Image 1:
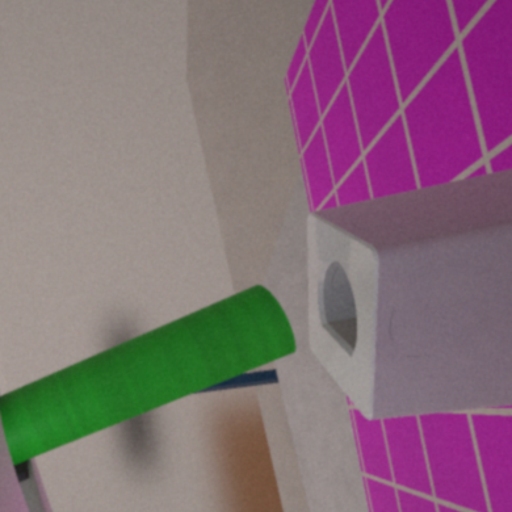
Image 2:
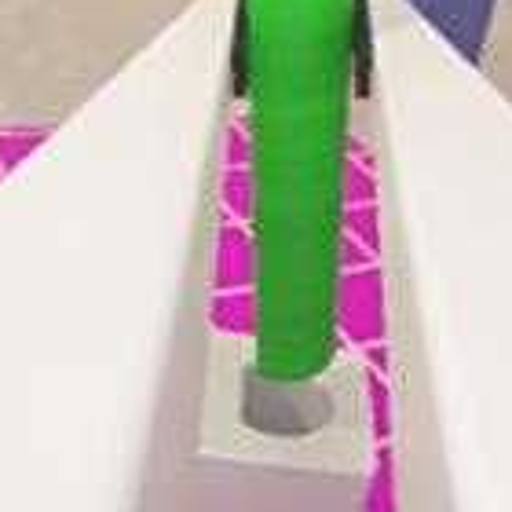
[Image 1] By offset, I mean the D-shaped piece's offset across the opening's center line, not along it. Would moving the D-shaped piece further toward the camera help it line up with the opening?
Yes
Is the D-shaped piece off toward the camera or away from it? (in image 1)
away
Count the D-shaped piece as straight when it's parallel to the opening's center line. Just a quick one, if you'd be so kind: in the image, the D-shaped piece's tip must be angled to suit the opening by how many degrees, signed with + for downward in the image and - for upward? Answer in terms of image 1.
+15°
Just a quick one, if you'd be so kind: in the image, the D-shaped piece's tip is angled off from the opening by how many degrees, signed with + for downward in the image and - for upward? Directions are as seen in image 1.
-15°
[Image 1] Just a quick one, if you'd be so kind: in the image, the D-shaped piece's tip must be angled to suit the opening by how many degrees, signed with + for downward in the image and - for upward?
+15°
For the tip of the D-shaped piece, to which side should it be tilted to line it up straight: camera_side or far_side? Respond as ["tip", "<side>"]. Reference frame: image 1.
["tip", "camera_side"]
